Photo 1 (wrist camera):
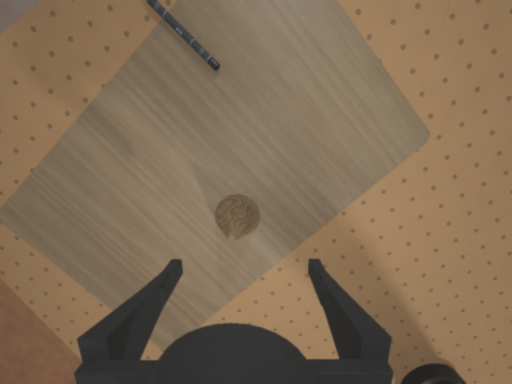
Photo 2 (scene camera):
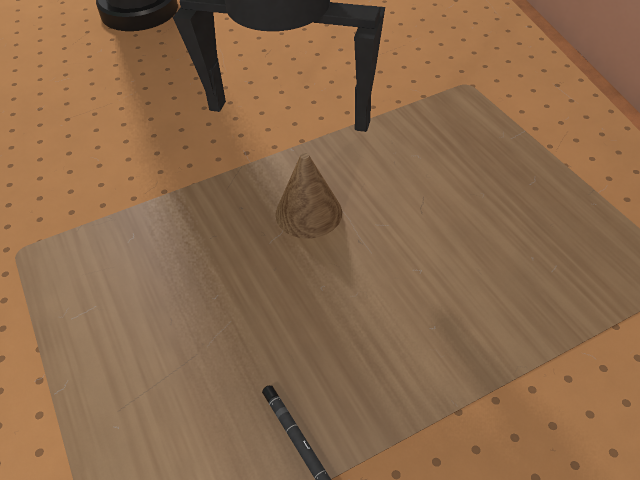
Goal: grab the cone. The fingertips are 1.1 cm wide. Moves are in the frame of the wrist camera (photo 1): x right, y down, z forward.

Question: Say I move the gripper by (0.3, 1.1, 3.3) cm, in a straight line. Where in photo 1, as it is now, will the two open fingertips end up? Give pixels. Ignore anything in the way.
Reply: (197, 265) and (302, 264)

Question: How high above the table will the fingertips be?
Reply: 5.9 cm

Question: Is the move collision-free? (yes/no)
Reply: yes

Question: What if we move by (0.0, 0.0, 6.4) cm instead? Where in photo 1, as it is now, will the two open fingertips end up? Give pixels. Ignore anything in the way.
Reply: (202, 246) and (293, 245)

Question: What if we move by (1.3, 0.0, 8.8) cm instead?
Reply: (218, 241) and (300, 240)
